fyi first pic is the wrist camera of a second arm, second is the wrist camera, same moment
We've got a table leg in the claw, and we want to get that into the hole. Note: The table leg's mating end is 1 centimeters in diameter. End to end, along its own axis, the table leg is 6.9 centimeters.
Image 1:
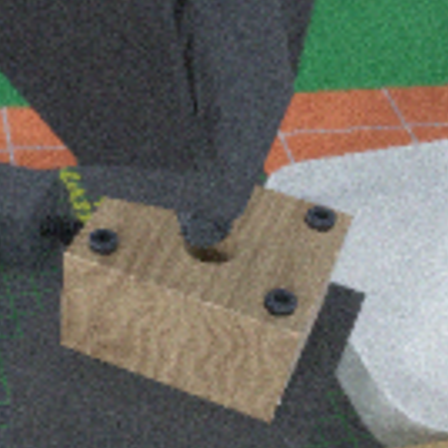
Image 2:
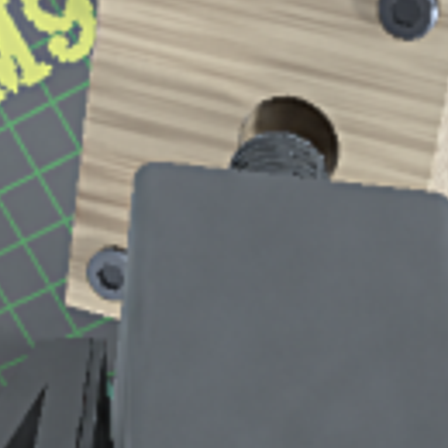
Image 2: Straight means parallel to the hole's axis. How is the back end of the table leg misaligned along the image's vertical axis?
Tilted down

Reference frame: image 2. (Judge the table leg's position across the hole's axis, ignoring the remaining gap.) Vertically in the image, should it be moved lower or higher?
Higher

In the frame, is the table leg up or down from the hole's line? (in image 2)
It's down from the line in the frame.

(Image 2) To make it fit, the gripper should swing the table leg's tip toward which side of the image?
Right

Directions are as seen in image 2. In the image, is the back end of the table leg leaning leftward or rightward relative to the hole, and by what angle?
Rightward, 16°

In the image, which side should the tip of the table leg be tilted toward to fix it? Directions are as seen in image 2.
Right
